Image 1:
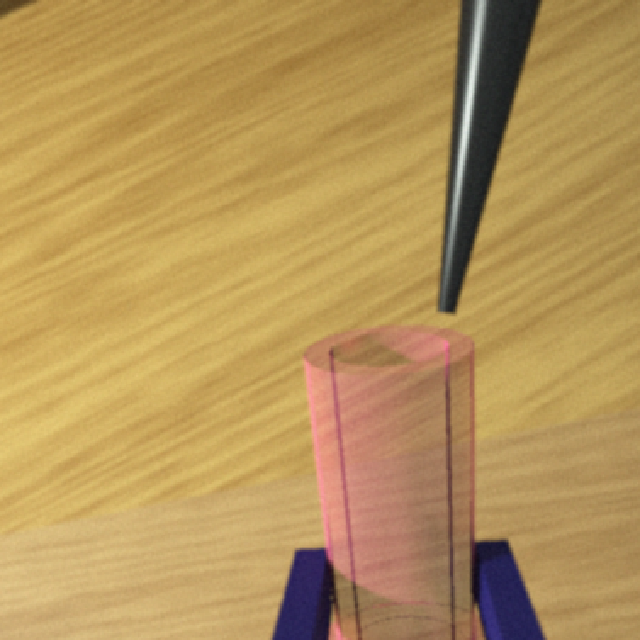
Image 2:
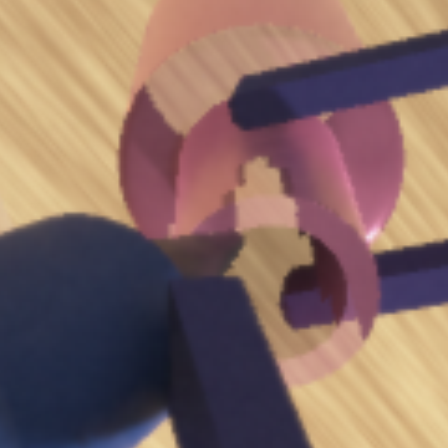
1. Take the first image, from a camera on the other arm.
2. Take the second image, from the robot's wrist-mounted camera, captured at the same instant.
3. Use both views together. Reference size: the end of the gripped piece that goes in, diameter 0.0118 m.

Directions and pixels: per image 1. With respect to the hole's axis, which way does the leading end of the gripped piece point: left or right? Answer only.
Left
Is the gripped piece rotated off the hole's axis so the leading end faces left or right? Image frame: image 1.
Left
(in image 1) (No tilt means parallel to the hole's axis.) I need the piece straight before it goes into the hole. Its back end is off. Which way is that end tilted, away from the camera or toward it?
Away from the camera.
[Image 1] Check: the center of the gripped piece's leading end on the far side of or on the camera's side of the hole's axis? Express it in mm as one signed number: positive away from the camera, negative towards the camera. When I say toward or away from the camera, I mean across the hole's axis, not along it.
2.7
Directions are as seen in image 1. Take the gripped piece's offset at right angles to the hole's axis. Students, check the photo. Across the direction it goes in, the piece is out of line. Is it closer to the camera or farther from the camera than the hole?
Farther
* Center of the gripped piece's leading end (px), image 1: (446, 313)
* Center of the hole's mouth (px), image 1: (388, 347)
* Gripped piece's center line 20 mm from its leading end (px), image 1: (476, 139)
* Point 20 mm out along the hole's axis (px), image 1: (377, 172)
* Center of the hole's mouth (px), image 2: (273, 293)
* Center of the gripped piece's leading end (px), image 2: (232, 241)
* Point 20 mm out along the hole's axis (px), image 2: (281, 366)
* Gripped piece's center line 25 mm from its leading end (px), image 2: (169, 279)
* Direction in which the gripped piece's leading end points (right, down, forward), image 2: [0.41, -0.09, 0.91]
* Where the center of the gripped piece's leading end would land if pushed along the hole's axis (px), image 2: (232, 232)
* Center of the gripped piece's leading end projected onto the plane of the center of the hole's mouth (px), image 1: (446, 338)
